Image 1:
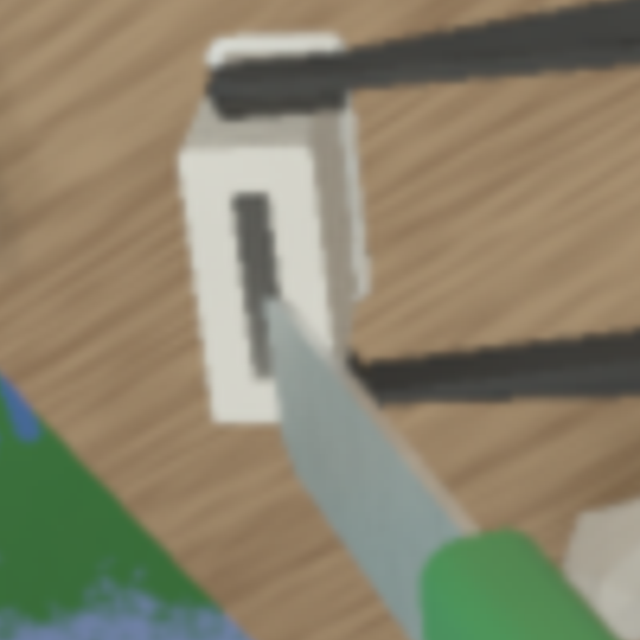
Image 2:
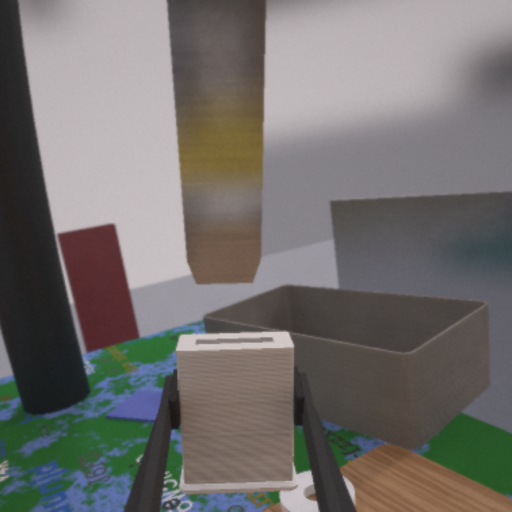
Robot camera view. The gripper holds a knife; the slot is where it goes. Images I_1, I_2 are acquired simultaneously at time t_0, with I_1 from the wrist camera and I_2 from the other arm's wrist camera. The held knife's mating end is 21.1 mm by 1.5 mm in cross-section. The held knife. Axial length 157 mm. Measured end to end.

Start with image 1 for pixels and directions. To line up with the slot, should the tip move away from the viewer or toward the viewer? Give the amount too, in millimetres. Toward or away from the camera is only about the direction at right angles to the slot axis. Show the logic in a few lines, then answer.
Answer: Image 1: tip at x=275, y=365, slot at x=261, y=289
Image 2: tip at x=224, y=283, slot at x=234, y=340
Let g be the gap along the axis, d the offset away from image 1's camera, and s the offset to the right in image 1
s ≈ 3.8 mm
In image 1 it looks 8.0 mm out along the axis: 0.36 g + 0.93 d - 0.02 s = 8.0
In image 2 it looks 17.0 mm out along the axis: 0.95 g + 0.1 d - 0.31 s = 17.0
Solving: g = 19.0 mm, d = 1.3 mm
Answer: Toward, 1.3 mm

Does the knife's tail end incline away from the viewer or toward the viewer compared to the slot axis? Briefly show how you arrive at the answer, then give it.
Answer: Tip at x=275, y=365
50 mm back along its center line: x=404, y=536
If it were straight, that would be at x=231, y=561
The difference has a component of 51.4 px toward the viewer
At about 9.19 px/mm, that's 51.4 / 9.19 = 5.6 mm
Its tail end leans asin(5.6 / 50) = 6° that way, so its tip points away from the viewer
Answer: Toward

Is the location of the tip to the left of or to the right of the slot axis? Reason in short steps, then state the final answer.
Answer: Tip at x=275, y=365, slot at x=261, y=289
Gap along the axis ≈ 19.0 mm
Pushed straight in, it lands at x=289, y=307
Its miss has a component of 31.5 px to the right
Scale that way ≈ 8.4 px/mm
Offset = 31.5 / 8.4 = 3.8 mm
Answer: Right

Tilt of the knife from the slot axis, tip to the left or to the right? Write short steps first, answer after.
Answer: Tip at x=275, y=365
50 mm back along its center line: x=404, y=536
If it were straight, that would be at x=231, y=561
The difference has a component of 161.8 px to the right
At about 10.47 px/mm, that's 161.8 / 10.47 = 15.5 mm
Its tail end leans asin(15.5 / 50) = 18° that way, so its tip points to the left
Answer: Left
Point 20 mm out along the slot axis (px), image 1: x=245, y=349
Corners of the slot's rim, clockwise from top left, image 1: x=229, y=193, x=269, y=192, x=291, y=380, x=253, y=382
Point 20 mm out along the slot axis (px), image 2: x=232, y=277
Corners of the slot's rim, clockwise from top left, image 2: x=196, y=339, x=272, y=337, x=274, y=341, x=195, y=344
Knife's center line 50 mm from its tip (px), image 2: x=219, y=102
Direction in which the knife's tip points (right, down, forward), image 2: [0.02, 0.83, 0.56]
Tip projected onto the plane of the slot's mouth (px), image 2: x=226, y=344
